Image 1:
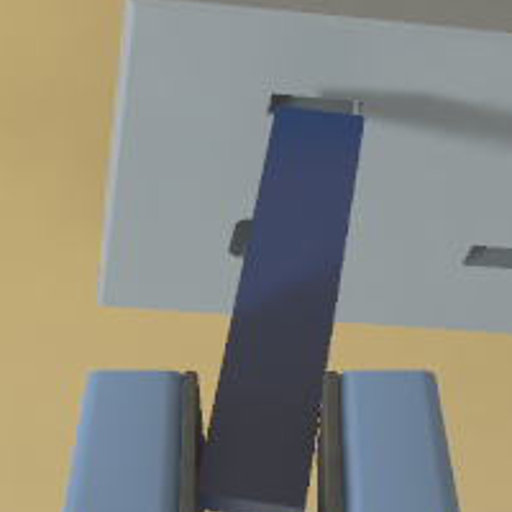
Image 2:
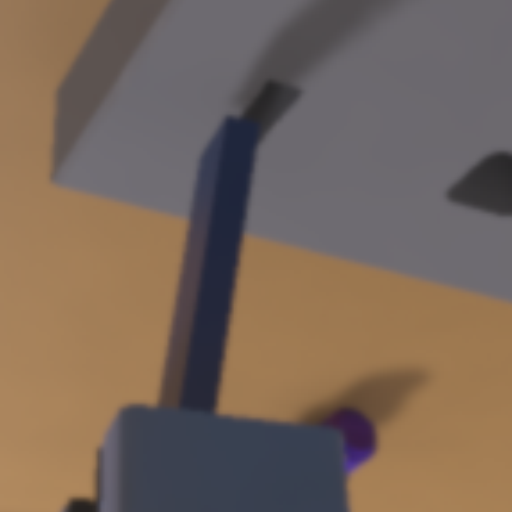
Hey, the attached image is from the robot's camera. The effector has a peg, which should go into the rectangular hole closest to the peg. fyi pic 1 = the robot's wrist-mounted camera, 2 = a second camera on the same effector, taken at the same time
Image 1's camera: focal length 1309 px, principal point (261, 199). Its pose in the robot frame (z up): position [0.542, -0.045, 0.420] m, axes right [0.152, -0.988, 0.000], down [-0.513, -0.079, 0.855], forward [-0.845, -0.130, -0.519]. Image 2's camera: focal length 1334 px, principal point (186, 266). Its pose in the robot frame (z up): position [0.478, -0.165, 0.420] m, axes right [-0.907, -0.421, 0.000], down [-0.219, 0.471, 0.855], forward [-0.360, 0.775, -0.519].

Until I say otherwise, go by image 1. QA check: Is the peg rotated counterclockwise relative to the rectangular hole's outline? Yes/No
Yes
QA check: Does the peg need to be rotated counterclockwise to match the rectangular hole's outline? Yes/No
No
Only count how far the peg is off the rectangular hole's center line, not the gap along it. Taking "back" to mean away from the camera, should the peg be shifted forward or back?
back
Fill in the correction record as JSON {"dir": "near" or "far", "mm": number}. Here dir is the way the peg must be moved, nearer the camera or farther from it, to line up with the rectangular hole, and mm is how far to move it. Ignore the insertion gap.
{"dir": "far", "mm": 3.9}
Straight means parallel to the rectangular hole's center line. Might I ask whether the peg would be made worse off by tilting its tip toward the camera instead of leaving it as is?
No
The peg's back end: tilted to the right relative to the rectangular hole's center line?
No
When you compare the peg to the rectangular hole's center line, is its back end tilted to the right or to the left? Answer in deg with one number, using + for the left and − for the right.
9
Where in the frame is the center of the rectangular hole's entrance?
(314, 108)
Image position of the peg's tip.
(319, 121)
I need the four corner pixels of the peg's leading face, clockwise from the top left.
(276, 104), (364, 116), (362, 137), (275, 126)
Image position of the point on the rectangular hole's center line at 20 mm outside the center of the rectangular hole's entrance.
(318, 266)
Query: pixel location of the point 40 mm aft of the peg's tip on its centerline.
(258, 455)
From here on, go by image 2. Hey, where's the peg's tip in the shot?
(229, 140)
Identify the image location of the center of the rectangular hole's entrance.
(264, 114)
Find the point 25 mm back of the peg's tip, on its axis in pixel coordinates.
(191, 375)
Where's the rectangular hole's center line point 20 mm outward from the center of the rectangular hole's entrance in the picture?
(270, 283)
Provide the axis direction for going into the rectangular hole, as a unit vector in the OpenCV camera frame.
[0.00, -0.85, 0.52]
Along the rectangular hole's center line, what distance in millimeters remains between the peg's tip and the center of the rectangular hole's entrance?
4.4 mm
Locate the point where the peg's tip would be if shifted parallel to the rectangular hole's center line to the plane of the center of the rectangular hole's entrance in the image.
(228, 105)
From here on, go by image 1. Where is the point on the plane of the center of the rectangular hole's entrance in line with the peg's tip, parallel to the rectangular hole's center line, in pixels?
(318, 88)
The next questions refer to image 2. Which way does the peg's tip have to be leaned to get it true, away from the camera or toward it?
Away
